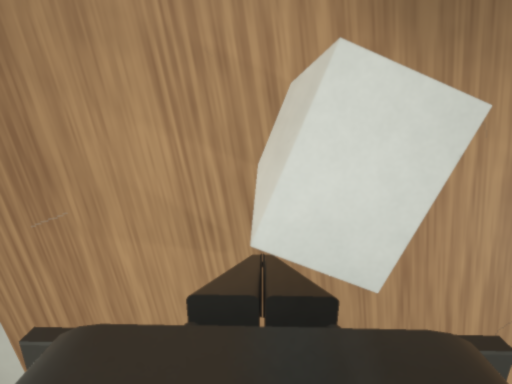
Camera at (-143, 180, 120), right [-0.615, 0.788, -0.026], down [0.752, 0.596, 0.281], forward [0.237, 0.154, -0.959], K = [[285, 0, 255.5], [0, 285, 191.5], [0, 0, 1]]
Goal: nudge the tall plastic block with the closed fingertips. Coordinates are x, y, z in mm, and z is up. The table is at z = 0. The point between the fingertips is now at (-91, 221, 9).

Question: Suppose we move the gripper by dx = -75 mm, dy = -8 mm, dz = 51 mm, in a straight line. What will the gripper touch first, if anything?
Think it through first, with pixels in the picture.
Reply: Path of the gripper's tip: (262, 264) to (460, 117)
Height above the table: 9 mm to 60 mm
After 19 mm, a finger hits the tall plastic block at (367, 274).
Answer: The tall plastic block
